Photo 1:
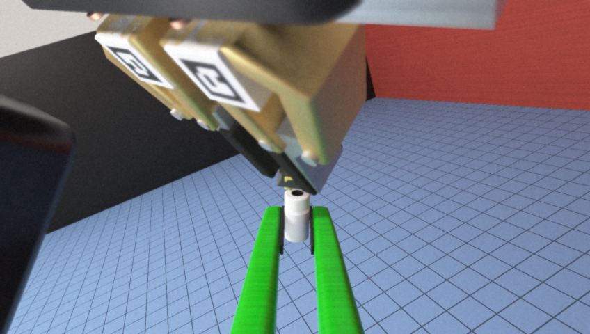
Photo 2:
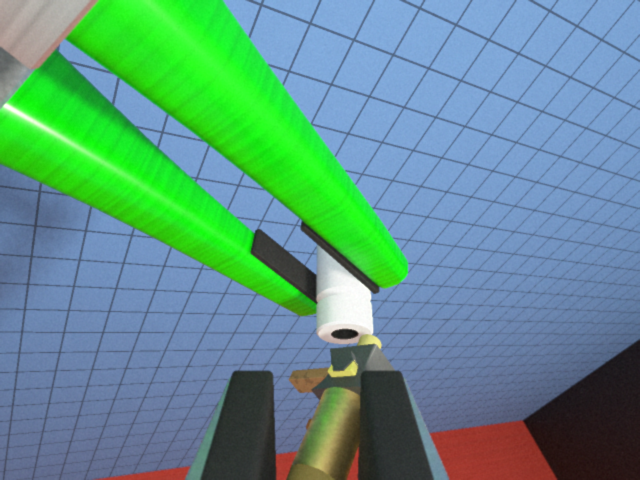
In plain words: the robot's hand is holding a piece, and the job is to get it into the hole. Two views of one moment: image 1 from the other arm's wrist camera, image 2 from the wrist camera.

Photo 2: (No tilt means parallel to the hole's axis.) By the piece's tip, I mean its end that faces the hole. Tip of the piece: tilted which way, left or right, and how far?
21° to the right

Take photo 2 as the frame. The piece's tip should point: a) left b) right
a

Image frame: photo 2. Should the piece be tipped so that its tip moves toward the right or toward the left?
Its tip should move toward the left.

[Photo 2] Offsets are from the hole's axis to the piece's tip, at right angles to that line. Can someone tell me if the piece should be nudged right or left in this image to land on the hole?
It should be nudged left.

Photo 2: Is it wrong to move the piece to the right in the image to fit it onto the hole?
Yes

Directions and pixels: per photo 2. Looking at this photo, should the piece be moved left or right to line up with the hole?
It should be moved left.

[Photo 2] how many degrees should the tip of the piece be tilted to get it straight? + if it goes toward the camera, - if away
+17°

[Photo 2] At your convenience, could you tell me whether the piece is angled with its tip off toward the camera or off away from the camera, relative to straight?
Away
